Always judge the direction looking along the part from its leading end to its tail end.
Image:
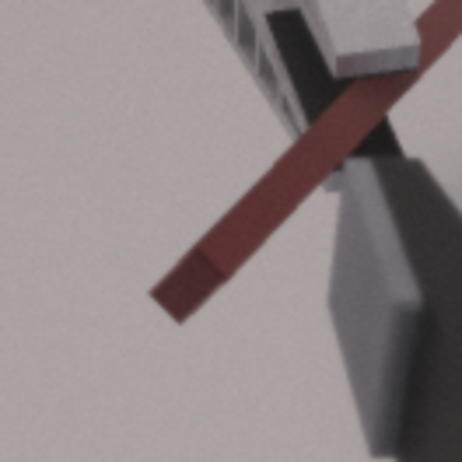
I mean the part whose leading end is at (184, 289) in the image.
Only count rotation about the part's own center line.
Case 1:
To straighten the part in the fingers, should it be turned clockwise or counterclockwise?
counterclockwise
